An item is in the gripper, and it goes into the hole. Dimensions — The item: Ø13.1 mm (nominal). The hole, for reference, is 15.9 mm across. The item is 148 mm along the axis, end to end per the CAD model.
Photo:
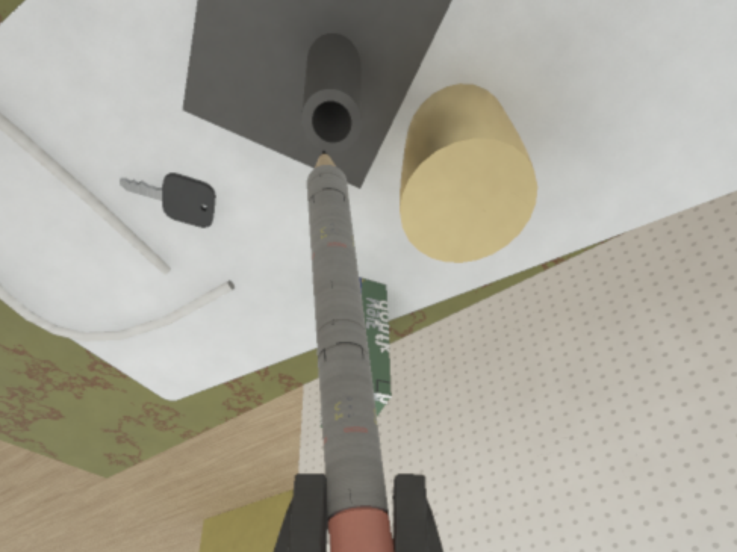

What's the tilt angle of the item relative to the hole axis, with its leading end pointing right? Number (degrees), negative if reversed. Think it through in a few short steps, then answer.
Leading end at [323, 152]
50 mm back along its center line: [333, 252]
If it were straight, that would be at [318, 252]
The difference has a component of 14.5 px right
At about 3.45 px/mm, that's 14.5 / 3.45 = 4.2 mm
Its rear end leans asin(4.2 / 50) = 5° that way, so its leading end points left
Final answer: -5
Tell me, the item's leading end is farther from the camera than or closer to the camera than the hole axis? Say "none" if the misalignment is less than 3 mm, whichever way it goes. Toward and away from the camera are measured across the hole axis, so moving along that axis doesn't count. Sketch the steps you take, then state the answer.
Leading end at [323, 152], hole at [331, 122]
Gap along the axis ≈ 39.5 mm
Pushed straight in, it lands at [326, 90]
Its miss has a component of 30.7 px closer to the camera
Scale that way ≈ 2.79 px/mm
Offset = 30.7 / 2.79 = 11.0 mm
Final answer: Closer
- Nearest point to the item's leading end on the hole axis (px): [329, 183]
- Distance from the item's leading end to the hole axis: 11.3 mm
